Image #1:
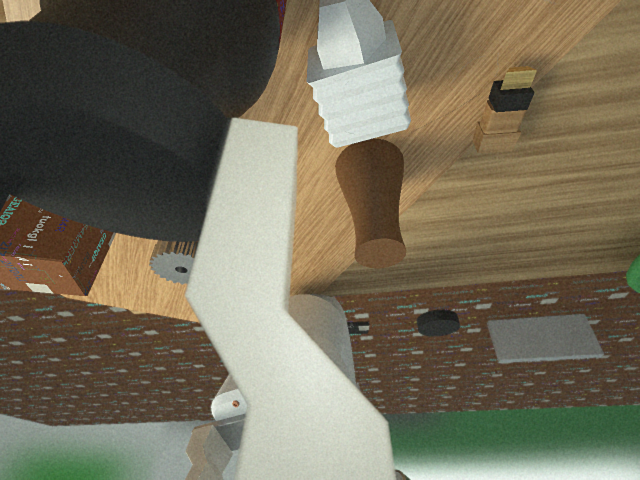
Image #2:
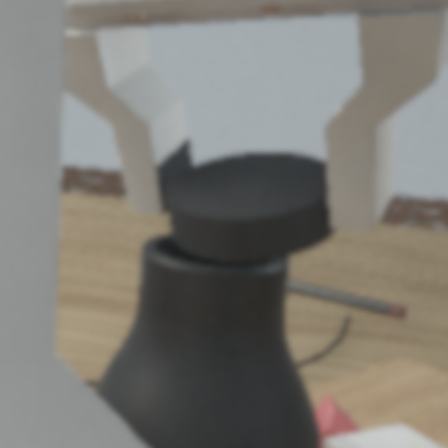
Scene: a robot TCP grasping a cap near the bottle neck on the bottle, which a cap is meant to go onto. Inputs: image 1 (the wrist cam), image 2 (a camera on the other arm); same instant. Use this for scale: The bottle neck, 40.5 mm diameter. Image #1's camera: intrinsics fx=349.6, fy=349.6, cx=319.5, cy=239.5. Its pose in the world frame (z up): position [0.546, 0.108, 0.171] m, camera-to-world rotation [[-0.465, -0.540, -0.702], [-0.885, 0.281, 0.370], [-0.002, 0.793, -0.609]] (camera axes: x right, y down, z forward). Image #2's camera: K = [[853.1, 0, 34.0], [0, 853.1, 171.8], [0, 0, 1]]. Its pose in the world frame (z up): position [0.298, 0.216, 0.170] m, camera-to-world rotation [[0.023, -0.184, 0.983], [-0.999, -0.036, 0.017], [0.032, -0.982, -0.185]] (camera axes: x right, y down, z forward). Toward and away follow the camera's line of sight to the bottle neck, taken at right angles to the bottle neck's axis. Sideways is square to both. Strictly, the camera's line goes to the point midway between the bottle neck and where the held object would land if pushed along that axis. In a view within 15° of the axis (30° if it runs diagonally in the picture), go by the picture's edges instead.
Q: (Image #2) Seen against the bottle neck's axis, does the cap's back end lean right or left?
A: Left

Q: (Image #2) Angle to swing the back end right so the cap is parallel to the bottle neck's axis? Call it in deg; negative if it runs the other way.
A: 10.0

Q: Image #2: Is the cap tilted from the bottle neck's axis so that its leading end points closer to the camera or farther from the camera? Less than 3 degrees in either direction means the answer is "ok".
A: Farther
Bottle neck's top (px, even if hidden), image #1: (106, 131)
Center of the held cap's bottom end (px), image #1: (126, 135)
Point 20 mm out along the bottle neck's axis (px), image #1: (64, 198)
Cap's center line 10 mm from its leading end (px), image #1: (108, 180)
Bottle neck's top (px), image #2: (214, 249)
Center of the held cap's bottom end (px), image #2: (254, 223)
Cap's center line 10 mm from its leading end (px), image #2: (250, 189)
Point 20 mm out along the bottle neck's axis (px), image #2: (219, 178)
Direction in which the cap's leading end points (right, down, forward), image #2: [0.19, 0.92, 0.34]
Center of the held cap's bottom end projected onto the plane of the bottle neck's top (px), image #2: (251, 250)
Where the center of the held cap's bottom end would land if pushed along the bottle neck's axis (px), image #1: (139, 111)

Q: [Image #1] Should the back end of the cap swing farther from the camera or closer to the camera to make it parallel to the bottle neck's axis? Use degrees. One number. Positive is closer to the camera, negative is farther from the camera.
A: 15.2

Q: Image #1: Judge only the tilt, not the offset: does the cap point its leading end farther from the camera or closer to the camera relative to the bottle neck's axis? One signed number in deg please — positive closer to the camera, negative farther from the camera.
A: 15.2
